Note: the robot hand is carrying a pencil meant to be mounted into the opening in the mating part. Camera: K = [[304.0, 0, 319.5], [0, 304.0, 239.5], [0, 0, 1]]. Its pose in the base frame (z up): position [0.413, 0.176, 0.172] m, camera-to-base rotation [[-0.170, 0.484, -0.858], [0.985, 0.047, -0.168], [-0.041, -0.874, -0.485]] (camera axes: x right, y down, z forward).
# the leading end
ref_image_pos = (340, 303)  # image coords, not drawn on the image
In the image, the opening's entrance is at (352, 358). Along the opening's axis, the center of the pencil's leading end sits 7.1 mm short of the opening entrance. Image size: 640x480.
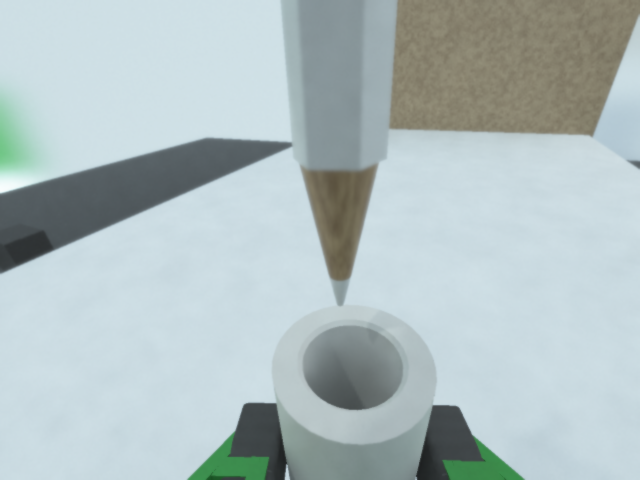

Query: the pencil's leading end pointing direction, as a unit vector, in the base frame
[0.01, 0.00, -1.00]

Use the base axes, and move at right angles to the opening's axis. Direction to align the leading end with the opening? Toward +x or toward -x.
+x

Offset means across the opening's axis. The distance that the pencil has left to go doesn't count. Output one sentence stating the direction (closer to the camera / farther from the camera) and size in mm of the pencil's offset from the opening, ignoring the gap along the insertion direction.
The pencil is 3 mm farther from the camera.

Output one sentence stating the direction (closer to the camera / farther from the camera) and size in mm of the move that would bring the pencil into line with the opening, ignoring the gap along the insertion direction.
Move it 3 mm closer to the camera.

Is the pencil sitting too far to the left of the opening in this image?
Yes

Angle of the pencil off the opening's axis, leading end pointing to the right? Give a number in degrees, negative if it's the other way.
0

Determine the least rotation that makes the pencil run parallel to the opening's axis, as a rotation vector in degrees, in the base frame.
[0, 0, 0]
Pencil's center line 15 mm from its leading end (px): (339, 193)
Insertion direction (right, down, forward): [0.04, 0.87, 0.49]
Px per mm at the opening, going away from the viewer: 6.2
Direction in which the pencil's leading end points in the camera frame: [0.04, 0.88, 0.48]
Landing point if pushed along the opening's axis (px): (340, 342)
